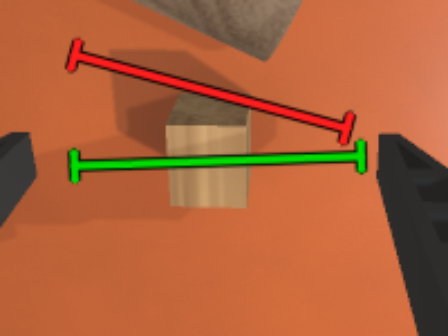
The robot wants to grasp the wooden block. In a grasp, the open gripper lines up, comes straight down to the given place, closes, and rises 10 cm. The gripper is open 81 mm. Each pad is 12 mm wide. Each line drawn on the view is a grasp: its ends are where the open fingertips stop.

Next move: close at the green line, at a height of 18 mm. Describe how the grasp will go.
It's held firmly, and lifts cleanly.
